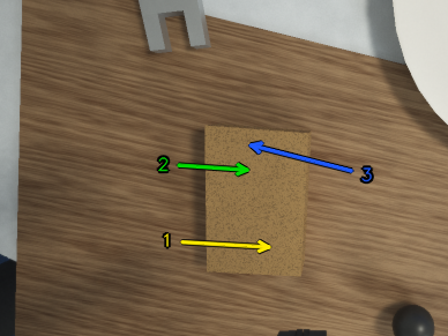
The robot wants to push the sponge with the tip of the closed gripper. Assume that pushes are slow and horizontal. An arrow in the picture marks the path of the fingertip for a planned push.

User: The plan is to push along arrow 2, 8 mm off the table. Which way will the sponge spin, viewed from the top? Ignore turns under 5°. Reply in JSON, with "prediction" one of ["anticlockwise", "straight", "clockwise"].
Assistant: {"prediction": "clockwise"}
